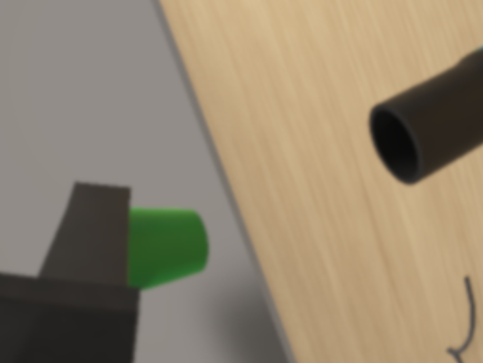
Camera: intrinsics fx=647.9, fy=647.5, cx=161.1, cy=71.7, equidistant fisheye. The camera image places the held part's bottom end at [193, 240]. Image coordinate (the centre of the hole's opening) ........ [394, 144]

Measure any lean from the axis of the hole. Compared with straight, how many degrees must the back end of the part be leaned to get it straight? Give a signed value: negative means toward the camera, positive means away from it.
+17°
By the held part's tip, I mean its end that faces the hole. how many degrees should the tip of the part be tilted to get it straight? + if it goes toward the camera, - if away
+17°
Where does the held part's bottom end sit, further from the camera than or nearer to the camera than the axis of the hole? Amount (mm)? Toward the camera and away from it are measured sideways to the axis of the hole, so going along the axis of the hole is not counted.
3.8 mm further
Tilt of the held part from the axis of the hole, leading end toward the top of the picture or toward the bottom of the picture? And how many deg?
14° down
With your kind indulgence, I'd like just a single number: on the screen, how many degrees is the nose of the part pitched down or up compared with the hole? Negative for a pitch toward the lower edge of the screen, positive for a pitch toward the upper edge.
-14°
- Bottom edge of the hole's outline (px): [411, 179]
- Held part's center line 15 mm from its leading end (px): [151, 247]
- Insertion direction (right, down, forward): [0.91, -0.36, 0.21]
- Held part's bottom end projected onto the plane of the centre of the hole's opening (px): [389, 146]
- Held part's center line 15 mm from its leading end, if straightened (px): [152, 259]
